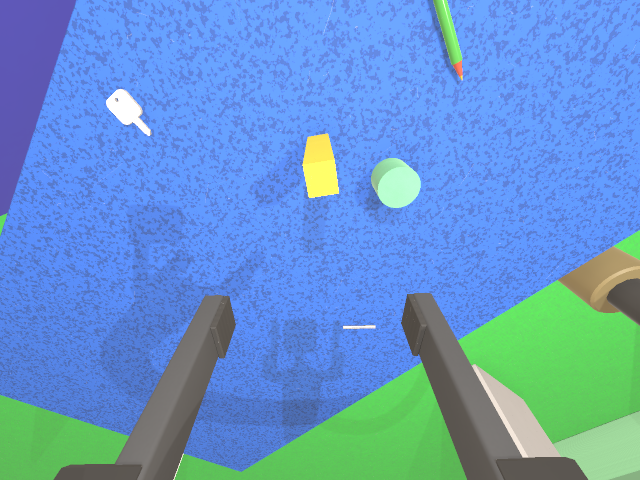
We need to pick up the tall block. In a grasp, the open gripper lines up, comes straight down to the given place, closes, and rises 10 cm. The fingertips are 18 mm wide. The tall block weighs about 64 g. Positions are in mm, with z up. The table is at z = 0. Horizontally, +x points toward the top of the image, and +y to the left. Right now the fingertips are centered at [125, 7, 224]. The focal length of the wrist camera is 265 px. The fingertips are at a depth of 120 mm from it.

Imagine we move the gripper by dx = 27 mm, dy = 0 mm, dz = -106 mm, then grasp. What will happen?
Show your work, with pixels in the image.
Open fingertips: [265, 180] and [368, 179]
Their height above the table: 117 mm
Way in: clear.
The fingers overlap it by 6 mm from their tips.
Width at the pads: 24 mm
Once gripped, the pads press on it head-on.
Weight: about 64 g
Center of mass: [320, 159], 2 mm horizontally from the middle of where it's gripped
The pads can hold that.
Answer: It's held firmly, and lifts cleanly.

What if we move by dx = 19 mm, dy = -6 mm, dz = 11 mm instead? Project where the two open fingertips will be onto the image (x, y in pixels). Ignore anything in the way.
[233, 295] and [436, 293]

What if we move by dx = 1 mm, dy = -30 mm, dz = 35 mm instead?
[292, 384] and [522, 381]

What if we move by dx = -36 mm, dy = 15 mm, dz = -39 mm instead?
[235, 307] and [354, 306]

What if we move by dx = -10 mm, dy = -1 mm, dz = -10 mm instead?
[243, 310] and [396, 308]

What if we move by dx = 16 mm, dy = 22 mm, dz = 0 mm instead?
[172, 282] and [356, 280]

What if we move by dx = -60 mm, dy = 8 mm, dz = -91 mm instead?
[264, 285] and [353, 284]

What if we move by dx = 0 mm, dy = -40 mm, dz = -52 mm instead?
[320, 248] and [444, 247]

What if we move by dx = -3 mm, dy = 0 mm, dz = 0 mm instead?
[234, 315] and [402, 313]
